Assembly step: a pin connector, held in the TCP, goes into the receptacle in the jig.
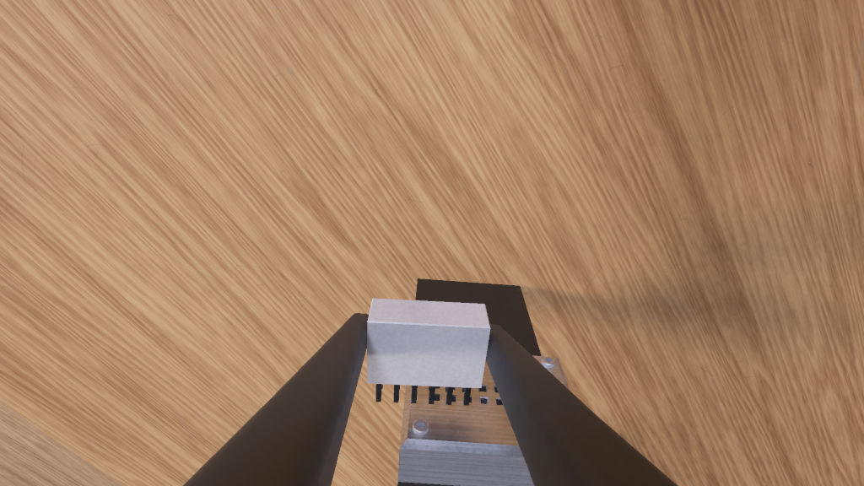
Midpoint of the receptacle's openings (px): (475, 393)
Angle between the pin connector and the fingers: 73°
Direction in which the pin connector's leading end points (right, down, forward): [-0.07, 0.90, 0.43]
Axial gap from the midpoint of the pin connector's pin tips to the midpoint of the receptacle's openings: 6 mm
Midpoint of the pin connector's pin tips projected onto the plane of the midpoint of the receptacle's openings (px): (421, 410)
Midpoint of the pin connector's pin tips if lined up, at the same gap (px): (477, 379)

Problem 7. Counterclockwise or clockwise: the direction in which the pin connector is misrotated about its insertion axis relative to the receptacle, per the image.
counterclockwise

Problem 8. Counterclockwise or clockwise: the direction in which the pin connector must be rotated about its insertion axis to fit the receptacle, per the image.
clockwise

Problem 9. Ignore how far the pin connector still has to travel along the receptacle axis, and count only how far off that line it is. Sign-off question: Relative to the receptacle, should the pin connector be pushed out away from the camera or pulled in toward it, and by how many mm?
Out away from the camera, 10 mm

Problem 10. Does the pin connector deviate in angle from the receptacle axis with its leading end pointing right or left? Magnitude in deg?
0°

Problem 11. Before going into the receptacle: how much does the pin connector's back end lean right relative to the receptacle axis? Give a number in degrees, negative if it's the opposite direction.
0
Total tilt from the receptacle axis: 1°
